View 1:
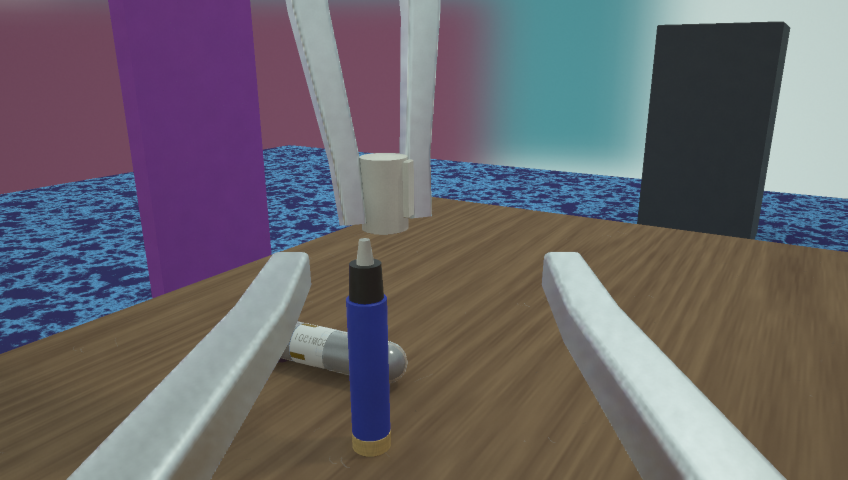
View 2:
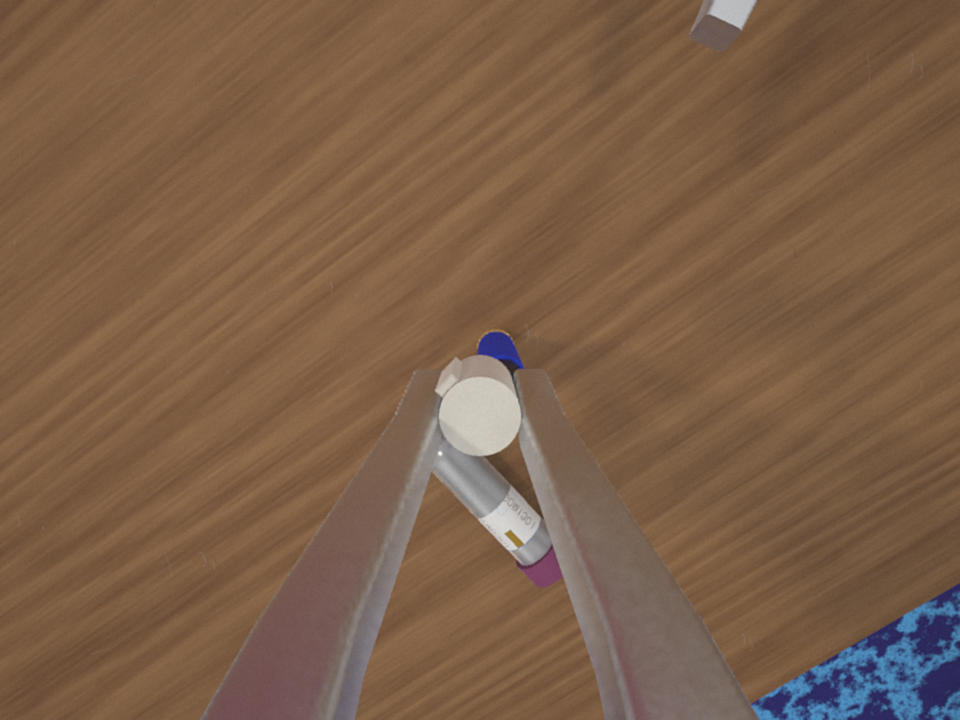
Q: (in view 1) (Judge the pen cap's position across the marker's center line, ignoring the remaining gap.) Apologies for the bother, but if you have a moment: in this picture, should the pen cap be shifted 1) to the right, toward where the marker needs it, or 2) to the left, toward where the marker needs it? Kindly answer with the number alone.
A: 2
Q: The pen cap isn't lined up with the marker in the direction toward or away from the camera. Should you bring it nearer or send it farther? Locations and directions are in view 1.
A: Farther
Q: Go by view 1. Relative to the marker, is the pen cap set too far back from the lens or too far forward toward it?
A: Too far forward toward the lens, 2.4 mm.
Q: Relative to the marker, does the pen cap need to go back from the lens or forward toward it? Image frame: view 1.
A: Back from the lens, 2.4 mm.
